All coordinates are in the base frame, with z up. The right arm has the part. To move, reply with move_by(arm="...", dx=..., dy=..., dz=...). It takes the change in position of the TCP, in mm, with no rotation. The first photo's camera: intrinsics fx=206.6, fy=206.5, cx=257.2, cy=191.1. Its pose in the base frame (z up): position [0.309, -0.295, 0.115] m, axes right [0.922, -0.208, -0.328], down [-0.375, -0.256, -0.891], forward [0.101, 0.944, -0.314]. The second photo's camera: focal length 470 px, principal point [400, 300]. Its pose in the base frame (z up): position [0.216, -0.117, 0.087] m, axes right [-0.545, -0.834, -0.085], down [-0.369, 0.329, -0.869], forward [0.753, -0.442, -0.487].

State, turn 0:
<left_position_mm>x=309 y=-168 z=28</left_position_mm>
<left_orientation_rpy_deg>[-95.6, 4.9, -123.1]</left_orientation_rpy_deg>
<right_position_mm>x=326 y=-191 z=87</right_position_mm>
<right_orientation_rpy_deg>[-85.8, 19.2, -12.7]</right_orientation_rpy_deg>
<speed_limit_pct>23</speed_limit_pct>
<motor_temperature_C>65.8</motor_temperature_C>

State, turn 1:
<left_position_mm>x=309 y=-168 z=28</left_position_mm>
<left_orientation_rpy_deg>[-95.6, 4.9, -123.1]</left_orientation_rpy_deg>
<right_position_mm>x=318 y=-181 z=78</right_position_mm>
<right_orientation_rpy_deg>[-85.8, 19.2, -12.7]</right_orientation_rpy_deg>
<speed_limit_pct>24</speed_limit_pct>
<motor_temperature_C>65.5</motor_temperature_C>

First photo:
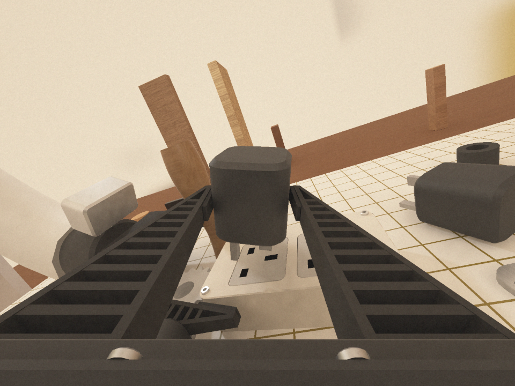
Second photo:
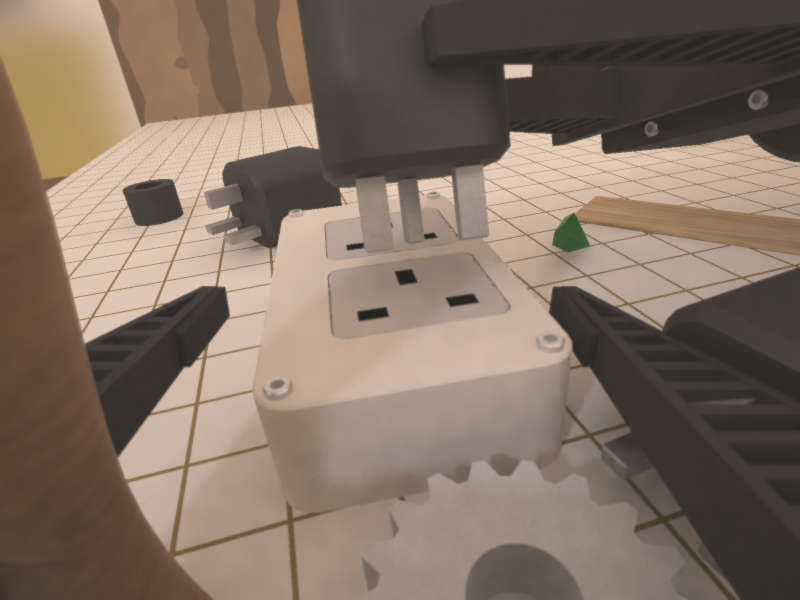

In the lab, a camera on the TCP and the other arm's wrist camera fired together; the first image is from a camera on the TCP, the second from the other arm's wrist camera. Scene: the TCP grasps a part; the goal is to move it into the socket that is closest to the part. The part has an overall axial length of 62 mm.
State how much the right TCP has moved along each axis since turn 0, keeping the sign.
x=-8 y=10 z=-9
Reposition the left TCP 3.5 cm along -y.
move_by(arm="left", dx=0, dy=-35, dz=0)
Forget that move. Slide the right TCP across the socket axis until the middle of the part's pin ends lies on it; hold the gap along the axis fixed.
move_by(arm="right", dx=1, dy=3, dz=0)
